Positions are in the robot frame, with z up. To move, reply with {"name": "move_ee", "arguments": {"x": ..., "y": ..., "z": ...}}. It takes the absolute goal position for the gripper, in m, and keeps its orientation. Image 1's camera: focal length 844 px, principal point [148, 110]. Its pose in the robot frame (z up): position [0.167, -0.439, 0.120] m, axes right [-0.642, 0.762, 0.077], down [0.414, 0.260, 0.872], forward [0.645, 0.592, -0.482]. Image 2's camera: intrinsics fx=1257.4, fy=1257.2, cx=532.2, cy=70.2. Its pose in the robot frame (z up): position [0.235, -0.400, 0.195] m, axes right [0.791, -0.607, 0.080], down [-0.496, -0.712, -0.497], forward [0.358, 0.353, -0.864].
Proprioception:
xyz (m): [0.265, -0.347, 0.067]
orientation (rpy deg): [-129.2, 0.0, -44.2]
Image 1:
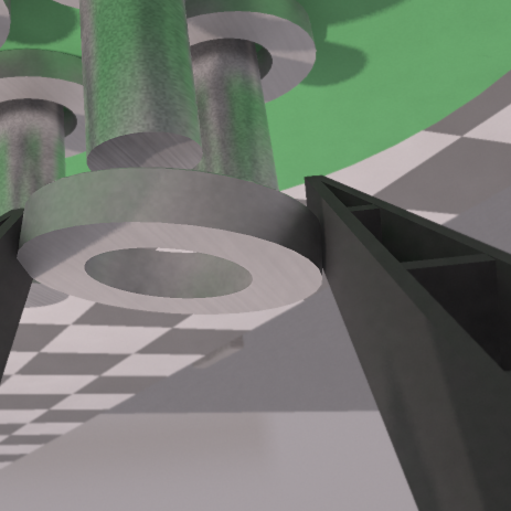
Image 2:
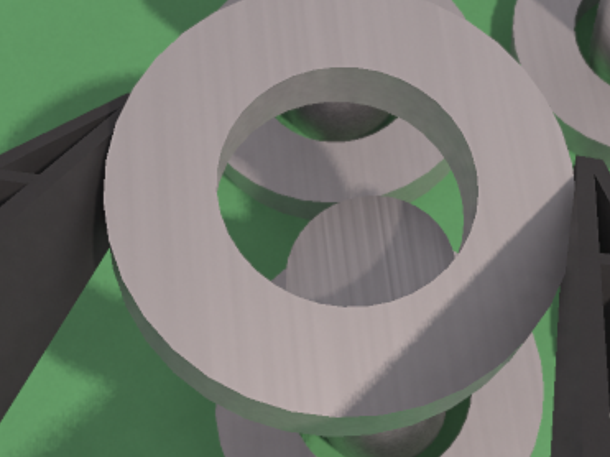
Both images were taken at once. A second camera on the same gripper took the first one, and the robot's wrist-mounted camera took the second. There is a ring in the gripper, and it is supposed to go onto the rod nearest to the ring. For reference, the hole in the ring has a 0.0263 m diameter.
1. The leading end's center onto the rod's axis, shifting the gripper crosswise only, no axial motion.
{"name": "move_ee", "arguments": {"x": 0.266, "y": -0.351, "z": 0.067}}

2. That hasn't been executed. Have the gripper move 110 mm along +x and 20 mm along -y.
{"name": "move_ee", "arguments": {"x": 0.375, "y": -0.367, "z": 0.067}}
